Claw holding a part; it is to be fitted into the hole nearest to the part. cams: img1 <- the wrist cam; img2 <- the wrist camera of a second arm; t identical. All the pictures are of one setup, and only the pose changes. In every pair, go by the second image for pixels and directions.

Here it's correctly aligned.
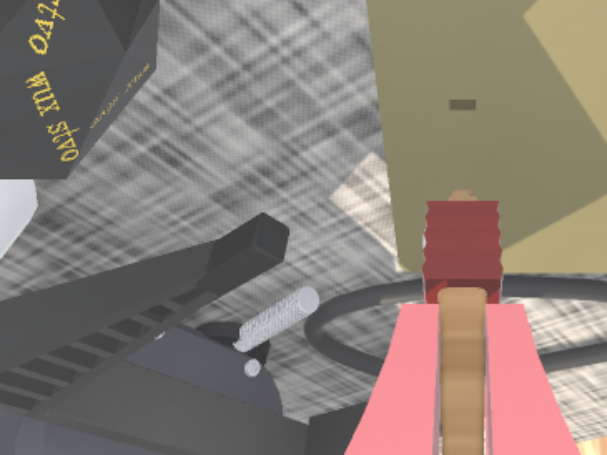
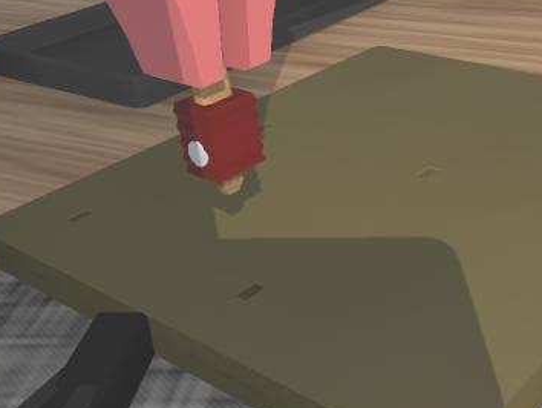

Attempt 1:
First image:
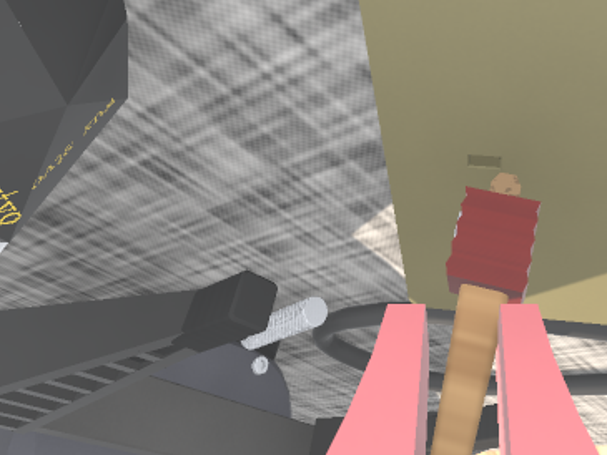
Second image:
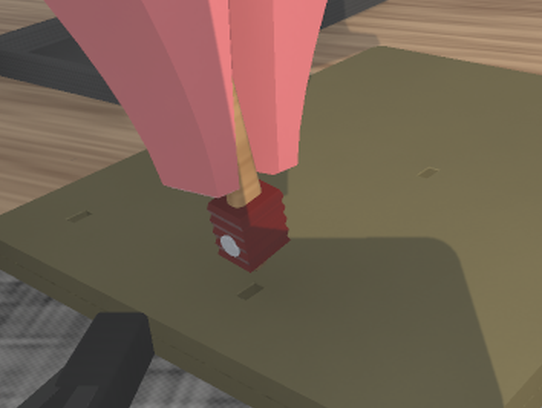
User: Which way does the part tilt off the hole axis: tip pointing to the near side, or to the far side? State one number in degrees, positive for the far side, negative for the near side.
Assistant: +11.9
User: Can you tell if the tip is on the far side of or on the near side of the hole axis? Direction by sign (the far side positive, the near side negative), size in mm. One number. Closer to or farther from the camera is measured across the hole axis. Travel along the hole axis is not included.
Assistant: +3.2
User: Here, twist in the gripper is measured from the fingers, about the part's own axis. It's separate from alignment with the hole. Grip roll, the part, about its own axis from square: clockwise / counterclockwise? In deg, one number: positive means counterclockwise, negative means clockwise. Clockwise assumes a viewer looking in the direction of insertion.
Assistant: +1.8
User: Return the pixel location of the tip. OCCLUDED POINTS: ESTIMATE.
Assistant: [258, 266]
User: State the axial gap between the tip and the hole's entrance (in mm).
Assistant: 3.1 mm

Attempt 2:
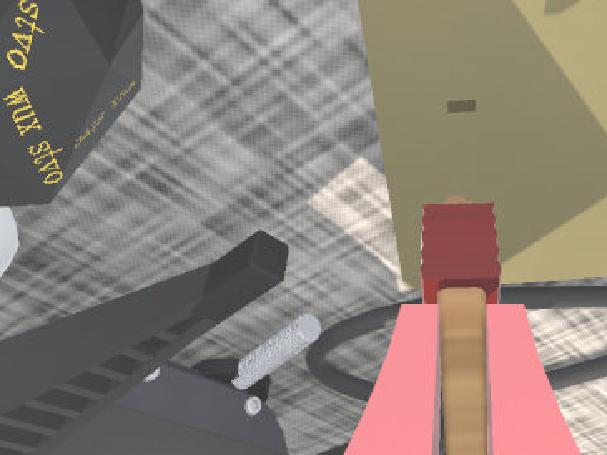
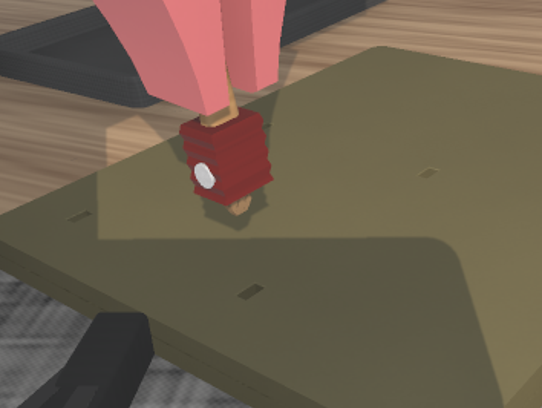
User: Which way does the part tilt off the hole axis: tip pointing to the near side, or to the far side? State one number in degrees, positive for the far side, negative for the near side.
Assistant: +0.7
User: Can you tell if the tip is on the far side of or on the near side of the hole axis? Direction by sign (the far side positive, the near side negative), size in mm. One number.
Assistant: -3.8
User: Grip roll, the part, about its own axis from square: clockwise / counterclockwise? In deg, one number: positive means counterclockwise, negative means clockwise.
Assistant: +0.1
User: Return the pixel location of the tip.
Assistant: [239, 211]
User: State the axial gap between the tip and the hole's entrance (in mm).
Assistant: 19.1 mm

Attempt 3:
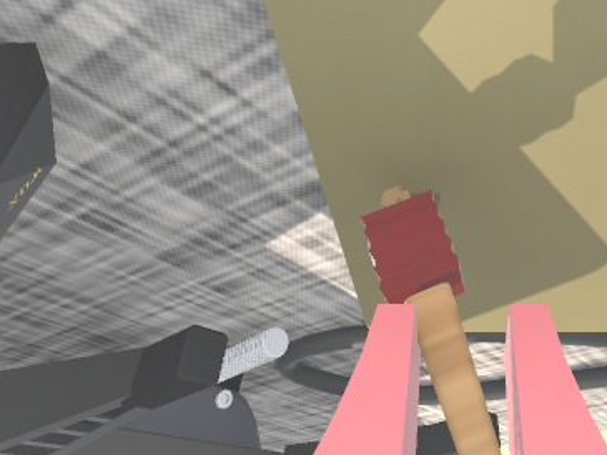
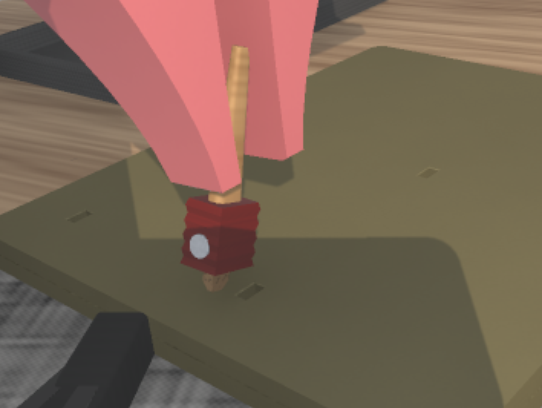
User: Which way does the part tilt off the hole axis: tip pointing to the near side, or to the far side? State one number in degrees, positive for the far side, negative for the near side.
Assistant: -12.3
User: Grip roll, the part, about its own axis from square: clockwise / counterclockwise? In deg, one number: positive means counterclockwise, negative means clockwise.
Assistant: +6.5
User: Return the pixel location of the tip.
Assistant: [214, 289]
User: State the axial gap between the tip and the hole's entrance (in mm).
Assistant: 1.3 mm

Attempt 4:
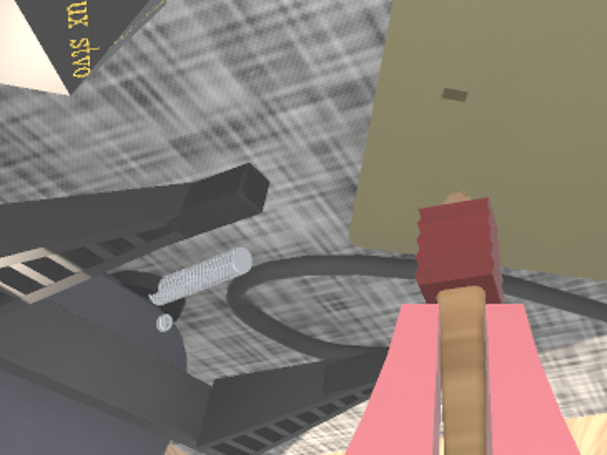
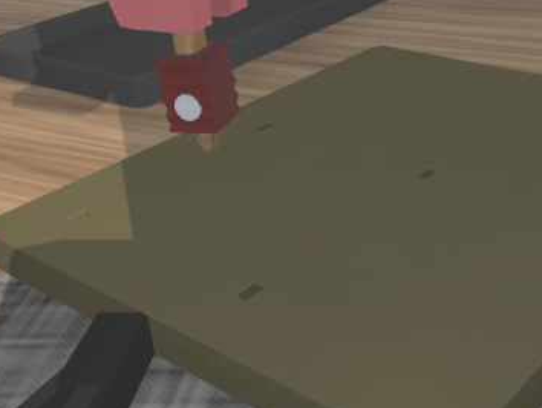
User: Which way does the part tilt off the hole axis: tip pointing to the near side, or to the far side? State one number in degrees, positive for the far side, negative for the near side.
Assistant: -1.7
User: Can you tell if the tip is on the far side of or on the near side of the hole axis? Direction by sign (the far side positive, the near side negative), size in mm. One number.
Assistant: +2.6
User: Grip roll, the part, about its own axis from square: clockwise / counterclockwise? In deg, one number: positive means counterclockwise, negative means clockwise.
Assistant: +12.2
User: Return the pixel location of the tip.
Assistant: [211, 148]
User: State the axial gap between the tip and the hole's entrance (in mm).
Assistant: 29.0 mm

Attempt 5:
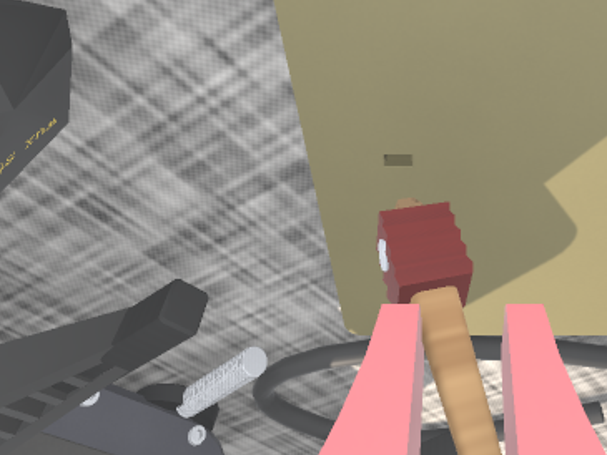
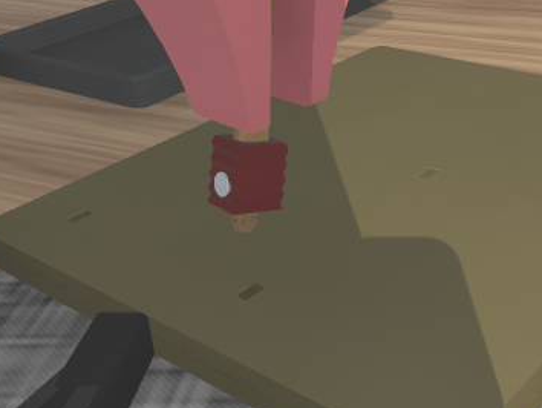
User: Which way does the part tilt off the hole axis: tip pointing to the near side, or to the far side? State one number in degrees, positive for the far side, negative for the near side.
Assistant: -10.0
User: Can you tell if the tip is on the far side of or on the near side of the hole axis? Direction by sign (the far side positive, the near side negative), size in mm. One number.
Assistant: +3.1
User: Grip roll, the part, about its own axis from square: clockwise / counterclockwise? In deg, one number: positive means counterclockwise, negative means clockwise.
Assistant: -8.1
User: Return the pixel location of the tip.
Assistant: [242, 231]
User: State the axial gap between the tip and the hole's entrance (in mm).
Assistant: 11.3 mm
